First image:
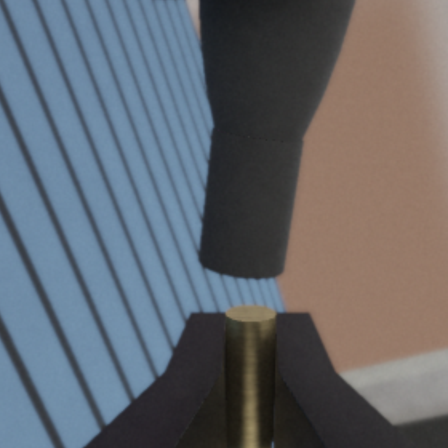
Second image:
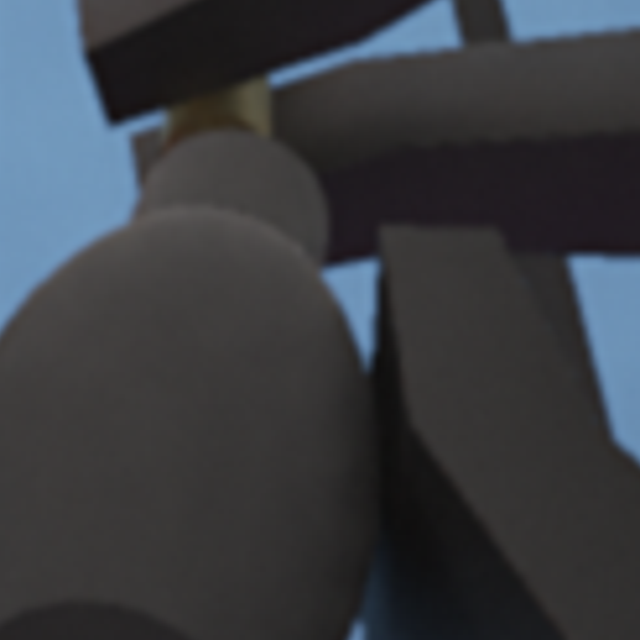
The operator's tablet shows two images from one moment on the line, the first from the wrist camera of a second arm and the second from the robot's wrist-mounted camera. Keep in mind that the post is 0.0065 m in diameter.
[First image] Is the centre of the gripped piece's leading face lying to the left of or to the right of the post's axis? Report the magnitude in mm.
1.3 mm left

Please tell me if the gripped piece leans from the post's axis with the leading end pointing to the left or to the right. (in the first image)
Left

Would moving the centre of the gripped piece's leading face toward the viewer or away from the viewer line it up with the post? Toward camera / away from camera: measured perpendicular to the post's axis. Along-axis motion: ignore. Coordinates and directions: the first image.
Away

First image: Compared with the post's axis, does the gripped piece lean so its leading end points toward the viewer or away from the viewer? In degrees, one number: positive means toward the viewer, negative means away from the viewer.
1

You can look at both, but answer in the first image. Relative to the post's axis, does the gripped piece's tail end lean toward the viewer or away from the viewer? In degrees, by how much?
1° away
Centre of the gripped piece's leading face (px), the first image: (240, 267)
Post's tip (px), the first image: (250, 312)
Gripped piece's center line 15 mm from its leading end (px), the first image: (257, 141)
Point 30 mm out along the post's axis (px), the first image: (253, 59)
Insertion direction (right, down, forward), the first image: [-0.01, 0.91, 0.41]
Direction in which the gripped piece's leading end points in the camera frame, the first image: [-0.13, 0.91, 0.39]
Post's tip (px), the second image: (214, 165)
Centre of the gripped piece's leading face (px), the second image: (231, 223)
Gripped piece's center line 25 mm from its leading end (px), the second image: (190, 375)
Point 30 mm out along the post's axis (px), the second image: (198, 398)
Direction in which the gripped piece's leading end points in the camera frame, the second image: [0.11, -0.36, 0.93]
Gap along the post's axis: 6.3 mm
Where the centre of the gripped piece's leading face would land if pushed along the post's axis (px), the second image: (233, 182)
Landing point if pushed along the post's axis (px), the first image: (240, 314)

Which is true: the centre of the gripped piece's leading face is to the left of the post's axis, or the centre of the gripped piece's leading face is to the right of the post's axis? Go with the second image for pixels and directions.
Right

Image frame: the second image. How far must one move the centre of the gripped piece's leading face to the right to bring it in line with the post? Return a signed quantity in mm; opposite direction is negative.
-1.2
